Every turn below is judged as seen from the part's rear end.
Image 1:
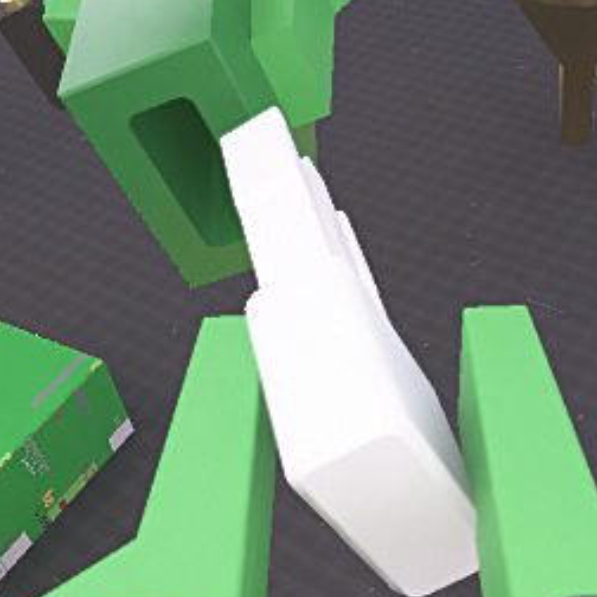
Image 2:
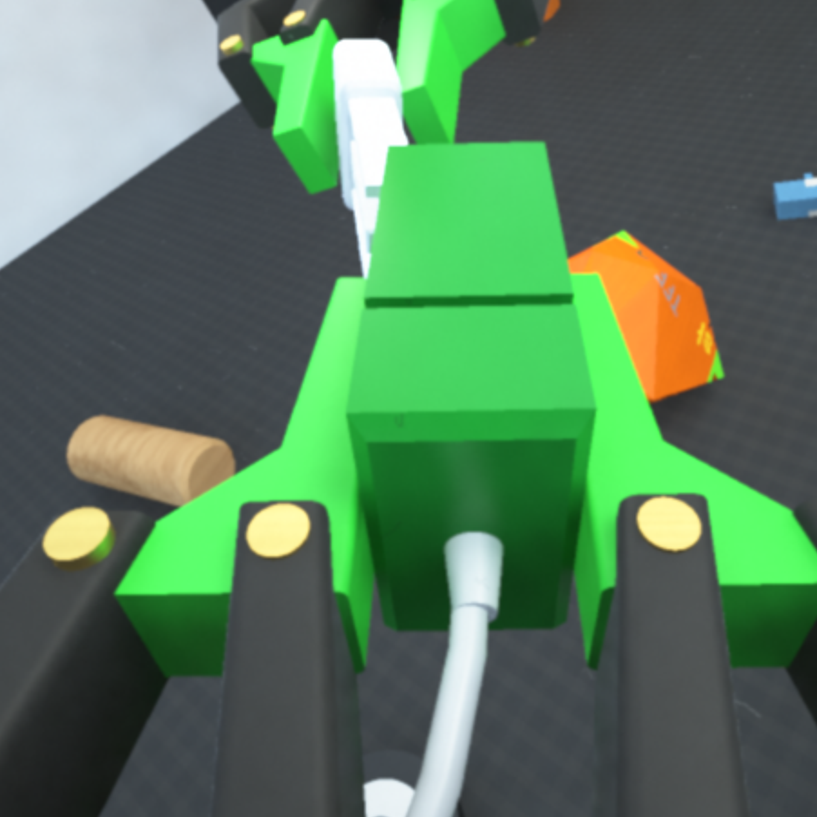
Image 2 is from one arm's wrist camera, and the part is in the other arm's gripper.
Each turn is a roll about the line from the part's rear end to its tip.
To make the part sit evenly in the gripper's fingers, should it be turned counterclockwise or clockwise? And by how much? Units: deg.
24 degrees clockwise
